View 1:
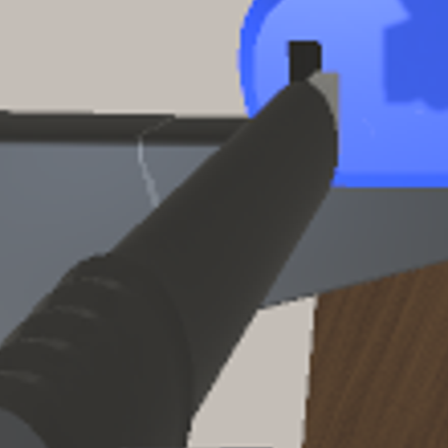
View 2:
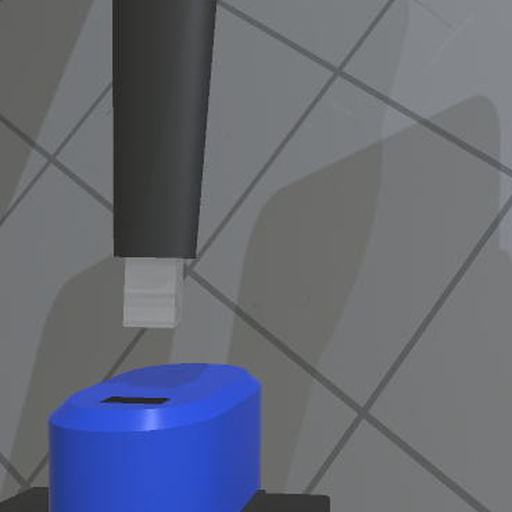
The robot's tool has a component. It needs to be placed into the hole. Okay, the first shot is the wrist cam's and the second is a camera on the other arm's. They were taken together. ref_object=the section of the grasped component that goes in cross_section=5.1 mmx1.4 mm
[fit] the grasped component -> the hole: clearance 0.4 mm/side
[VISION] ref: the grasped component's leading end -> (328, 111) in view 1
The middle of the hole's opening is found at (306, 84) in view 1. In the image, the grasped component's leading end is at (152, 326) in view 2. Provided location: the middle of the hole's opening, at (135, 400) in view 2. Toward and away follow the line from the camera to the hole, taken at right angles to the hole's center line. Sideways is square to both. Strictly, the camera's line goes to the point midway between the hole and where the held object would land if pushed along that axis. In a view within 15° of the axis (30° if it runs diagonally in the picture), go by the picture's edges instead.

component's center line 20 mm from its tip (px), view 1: (238, 225)
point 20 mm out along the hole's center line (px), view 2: (136, 189)

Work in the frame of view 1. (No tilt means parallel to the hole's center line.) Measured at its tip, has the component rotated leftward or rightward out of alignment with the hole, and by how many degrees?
Leftward, 5.4°

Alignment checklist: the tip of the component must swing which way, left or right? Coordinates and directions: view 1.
right
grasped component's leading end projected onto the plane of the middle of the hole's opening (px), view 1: (361, 79)
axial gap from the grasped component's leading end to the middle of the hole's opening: 6 mm

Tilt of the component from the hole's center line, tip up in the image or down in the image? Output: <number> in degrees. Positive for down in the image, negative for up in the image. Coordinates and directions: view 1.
0.7

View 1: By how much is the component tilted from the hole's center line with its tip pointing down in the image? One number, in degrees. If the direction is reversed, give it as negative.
0.7
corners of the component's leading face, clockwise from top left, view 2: (122, 326), (131, 325), (181, 327), (173, 328)
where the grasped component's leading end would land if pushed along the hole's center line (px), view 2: (152, 390)

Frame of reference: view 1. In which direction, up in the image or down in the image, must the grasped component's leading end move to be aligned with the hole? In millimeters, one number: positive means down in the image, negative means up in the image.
0
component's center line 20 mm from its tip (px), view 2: (160, 126)
